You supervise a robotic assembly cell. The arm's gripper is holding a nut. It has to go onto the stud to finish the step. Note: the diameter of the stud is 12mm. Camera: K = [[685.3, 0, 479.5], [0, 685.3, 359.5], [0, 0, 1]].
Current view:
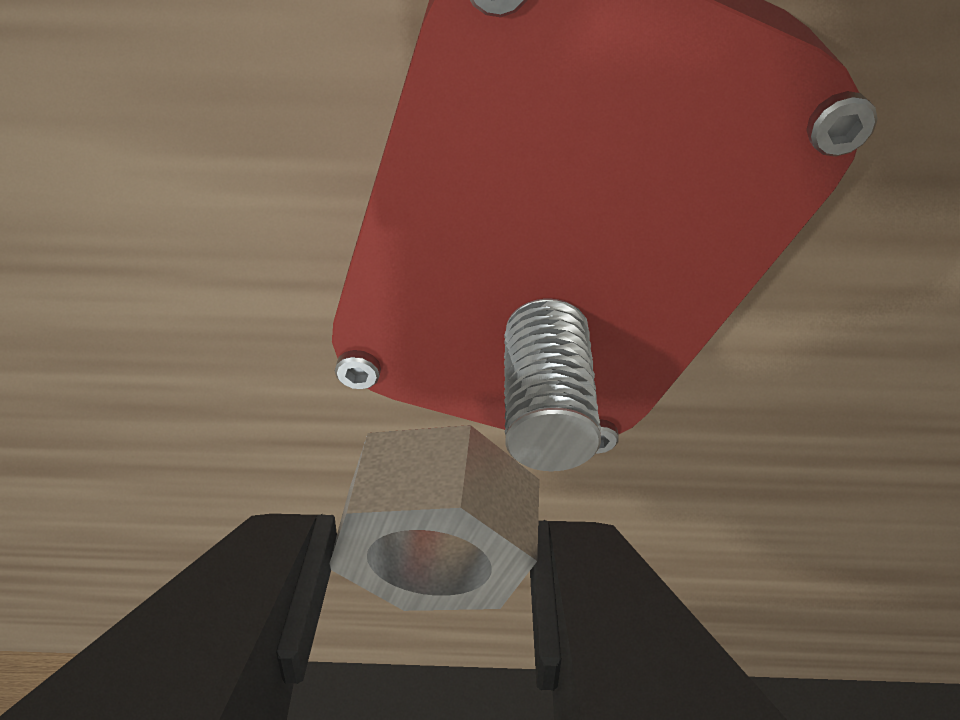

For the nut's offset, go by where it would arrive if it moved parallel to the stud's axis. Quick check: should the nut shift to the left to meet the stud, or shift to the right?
It should shift to the right.
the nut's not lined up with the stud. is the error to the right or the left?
to the left
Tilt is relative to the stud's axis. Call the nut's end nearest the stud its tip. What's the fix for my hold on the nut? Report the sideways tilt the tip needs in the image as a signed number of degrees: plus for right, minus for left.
-3°
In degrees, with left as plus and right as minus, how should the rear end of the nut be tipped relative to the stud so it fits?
-3°
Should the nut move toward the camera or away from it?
away
